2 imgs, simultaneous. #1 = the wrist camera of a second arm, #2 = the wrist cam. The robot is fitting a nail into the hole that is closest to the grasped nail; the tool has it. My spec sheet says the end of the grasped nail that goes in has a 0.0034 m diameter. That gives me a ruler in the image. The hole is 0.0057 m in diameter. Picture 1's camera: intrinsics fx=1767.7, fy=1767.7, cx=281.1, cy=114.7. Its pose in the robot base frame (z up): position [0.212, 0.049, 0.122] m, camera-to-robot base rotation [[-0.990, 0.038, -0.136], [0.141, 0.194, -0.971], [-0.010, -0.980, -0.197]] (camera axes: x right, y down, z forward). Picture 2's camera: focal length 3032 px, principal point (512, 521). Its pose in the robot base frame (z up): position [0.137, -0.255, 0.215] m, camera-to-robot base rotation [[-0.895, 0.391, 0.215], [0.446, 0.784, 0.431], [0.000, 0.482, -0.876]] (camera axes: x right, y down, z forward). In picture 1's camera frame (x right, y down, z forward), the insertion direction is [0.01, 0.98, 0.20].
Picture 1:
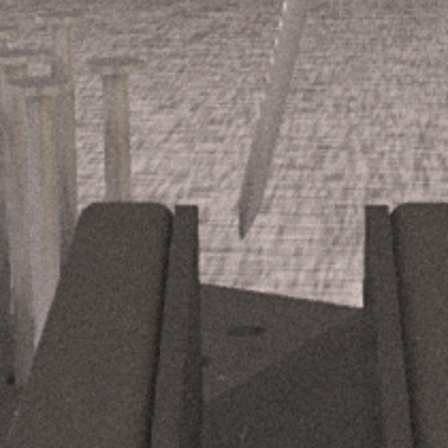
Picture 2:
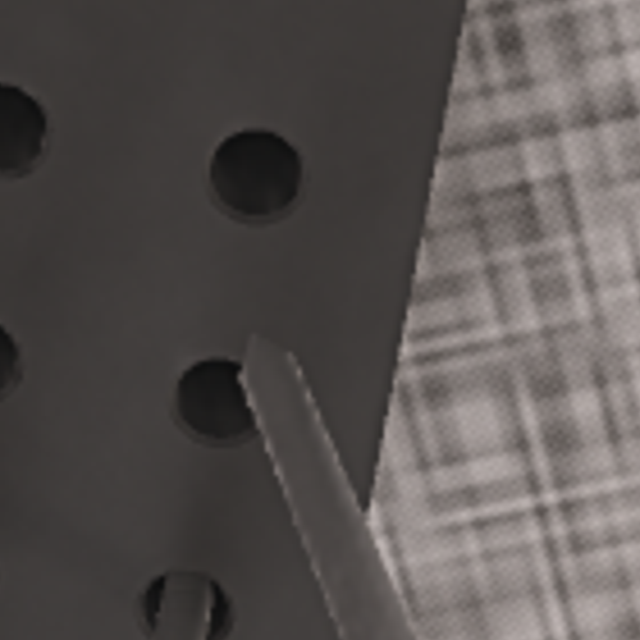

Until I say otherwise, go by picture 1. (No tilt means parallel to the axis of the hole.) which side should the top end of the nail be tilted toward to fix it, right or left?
left
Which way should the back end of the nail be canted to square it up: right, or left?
It should be canted left.
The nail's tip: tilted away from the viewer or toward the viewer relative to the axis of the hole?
Away
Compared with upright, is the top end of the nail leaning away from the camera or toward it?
toward
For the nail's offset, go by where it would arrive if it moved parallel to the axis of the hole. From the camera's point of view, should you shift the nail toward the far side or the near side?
The far side
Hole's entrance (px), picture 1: (246, 329)
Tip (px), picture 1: (241, 239)
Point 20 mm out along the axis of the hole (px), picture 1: (244, 197)
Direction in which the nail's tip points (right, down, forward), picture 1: [-0.22, 0.94, 0.27]
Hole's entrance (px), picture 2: (255, 175)
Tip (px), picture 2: (254, 337)
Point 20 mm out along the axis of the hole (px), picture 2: (229, 312)
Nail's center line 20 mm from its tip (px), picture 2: (320, 496)
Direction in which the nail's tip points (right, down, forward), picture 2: [-0.25, -0.47, 0.85]
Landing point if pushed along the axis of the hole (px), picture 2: (272, 235)
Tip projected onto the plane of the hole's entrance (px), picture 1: (242, 338)
